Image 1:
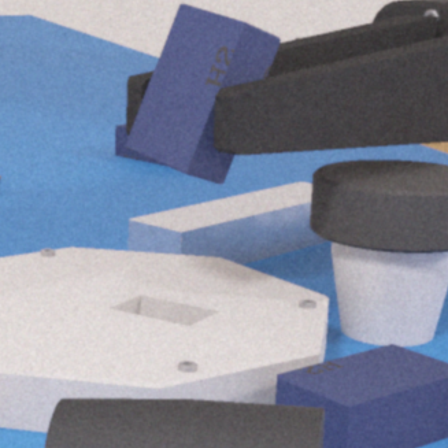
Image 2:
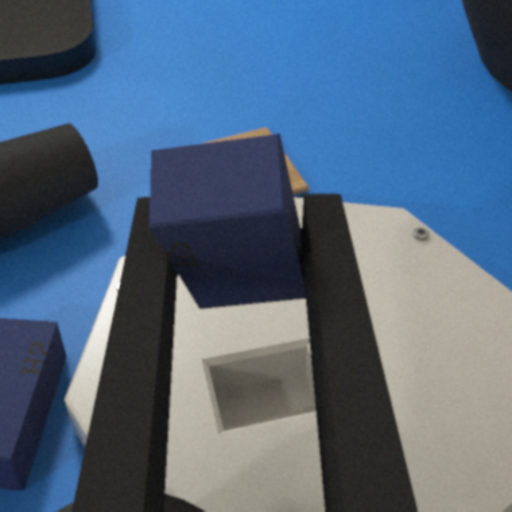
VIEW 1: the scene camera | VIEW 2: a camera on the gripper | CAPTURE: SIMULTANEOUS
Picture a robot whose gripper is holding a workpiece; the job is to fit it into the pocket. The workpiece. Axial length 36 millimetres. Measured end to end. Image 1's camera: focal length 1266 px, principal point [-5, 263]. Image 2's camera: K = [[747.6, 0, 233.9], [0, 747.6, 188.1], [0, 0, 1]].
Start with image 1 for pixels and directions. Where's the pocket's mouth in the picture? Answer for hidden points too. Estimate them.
[163, 306]
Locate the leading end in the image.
[173, 166]
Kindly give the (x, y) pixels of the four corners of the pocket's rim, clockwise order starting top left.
[103, 305], [141, 289], [223, 306], [187, 323]
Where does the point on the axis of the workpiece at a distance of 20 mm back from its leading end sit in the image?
[204, 86]
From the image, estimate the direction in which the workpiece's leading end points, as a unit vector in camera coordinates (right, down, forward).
[-0.34, 0.92, 0.18]
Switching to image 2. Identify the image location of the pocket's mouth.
[267, 383]
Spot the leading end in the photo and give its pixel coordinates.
[251, 271]
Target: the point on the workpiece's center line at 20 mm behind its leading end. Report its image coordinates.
[233, 225]
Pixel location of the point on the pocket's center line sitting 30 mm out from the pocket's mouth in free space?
[269, 296]
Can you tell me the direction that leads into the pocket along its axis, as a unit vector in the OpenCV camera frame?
[0.02, 0.75, 0.66]
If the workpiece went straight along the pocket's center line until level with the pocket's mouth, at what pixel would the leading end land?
[252, 377]
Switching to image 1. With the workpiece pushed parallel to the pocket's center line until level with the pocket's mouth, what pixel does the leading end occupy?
[168, 310]
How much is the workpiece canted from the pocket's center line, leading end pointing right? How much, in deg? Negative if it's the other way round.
-19.6
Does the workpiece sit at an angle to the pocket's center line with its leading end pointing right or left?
Left
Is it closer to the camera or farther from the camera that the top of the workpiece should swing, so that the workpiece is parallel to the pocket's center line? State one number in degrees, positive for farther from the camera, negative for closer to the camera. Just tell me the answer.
-7.4
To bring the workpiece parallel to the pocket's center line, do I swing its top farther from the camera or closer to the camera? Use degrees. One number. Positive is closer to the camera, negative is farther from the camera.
7.4
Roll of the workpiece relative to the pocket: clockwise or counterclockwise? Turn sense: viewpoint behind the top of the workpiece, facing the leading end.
Clockwise
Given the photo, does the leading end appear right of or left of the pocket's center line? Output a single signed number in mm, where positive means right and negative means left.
1.4
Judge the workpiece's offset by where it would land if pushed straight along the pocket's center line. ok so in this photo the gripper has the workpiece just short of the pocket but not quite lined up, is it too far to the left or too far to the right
too far to the right
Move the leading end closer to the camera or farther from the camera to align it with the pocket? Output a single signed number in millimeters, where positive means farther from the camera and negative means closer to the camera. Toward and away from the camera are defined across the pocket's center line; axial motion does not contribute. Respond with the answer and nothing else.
3.5
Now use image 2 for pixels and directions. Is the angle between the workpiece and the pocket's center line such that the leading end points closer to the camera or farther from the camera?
Farther
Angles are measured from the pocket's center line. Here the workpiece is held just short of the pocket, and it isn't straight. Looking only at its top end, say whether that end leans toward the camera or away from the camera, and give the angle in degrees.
Toward the camera, 19.1°
